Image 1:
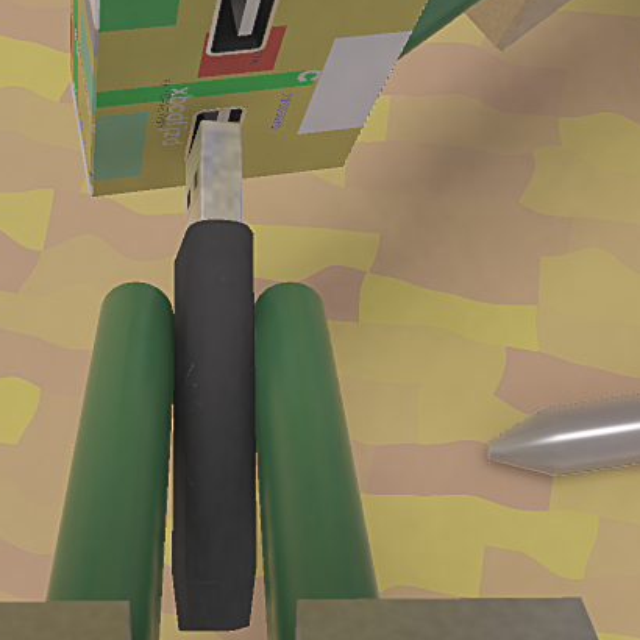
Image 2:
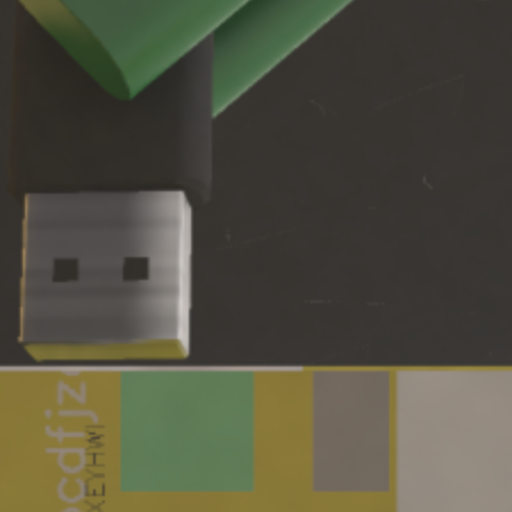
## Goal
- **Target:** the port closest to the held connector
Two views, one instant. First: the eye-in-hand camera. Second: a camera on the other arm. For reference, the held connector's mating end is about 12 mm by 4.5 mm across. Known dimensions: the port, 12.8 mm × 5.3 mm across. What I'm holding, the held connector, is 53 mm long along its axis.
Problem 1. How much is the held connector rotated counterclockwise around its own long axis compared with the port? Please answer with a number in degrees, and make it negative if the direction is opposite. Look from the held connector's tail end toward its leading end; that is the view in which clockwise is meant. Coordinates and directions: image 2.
-3
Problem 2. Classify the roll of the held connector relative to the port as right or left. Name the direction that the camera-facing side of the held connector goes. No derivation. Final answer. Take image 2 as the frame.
Left
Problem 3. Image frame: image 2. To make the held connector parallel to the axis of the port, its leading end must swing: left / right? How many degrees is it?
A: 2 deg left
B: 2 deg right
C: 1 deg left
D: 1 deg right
B
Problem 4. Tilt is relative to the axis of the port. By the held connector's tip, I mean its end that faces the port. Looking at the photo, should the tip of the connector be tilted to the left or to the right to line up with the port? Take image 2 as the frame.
To the right.
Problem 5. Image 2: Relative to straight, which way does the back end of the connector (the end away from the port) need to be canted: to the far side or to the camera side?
Camera side
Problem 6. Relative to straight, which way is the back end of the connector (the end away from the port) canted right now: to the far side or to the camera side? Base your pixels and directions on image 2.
Far side
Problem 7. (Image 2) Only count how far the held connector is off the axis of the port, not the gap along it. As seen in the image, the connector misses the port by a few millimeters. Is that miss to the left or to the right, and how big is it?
To the right, 4.2 mm
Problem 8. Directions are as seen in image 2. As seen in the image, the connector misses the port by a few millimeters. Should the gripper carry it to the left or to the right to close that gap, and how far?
To the left, 4.2 mm
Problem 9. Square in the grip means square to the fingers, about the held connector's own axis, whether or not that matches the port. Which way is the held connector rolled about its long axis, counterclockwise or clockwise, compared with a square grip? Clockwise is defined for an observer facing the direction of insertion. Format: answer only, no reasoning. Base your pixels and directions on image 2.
Clockwise
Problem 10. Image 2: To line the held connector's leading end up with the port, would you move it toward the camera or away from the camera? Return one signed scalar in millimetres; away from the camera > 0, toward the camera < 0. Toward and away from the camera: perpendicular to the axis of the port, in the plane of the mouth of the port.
-0.5
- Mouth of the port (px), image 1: (214,135)
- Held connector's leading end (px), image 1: (212,144)
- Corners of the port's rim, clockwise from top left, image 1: (197,112), (243,107), (229,156), (186,161)
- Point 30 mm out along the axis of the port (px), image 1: (262,381)
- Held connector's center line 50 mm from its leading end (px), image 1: (212,595)
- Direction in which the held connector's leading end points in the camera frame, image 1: [-0.01, -0.96, 0.27]
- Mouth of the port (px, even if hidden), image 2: (47,389)
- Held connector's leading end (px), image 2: (105,351)
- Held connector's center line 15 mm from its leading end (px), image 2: (110,162)
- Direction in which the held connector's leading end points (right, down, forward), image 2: [0.00, 0.98, -0.18]
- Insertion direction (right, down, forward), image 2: [0.00, 1.00, 0.00]
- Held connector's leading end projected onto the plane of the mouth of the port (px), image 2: (105,390)
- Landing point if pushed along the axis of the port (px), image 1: (207,120)
